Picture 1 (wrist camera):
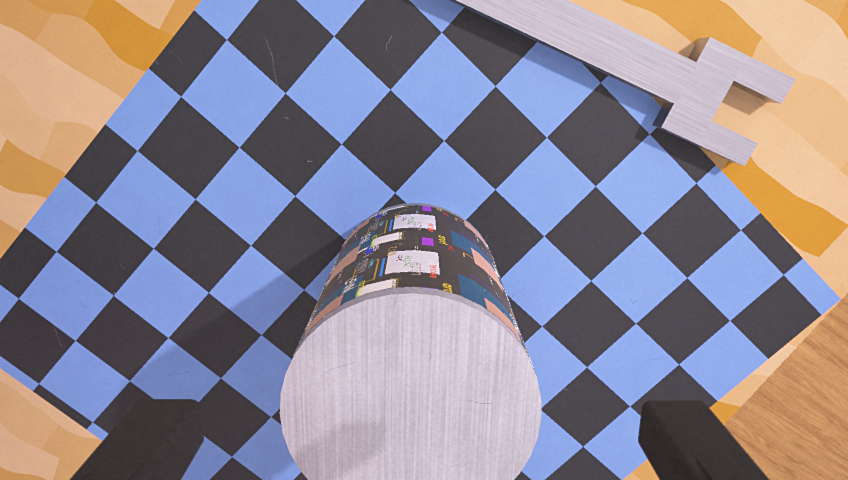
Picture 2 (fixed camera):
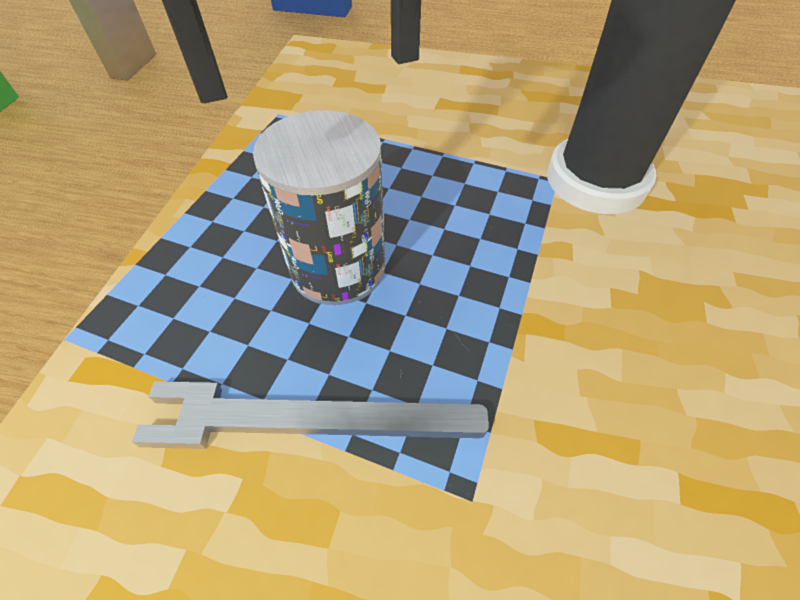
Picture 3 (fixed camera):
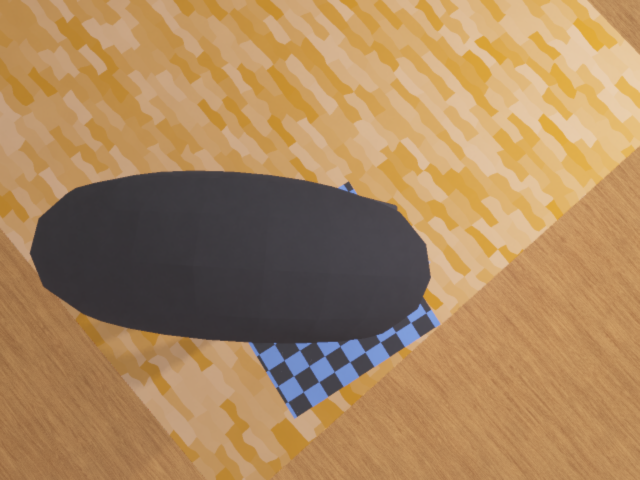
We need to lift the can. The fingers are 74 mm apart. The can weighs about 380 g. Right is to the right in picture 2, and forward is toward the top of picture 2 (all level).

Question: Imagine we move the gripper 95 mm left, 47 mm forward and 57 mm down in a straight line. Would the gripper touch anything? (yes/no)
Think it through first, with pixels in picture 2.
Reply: Path of the gripper's tip: [314, 76] to [178, 130]
Height above the table: 170 mm to 113 mm
Nothing is in the way.
Answer: no
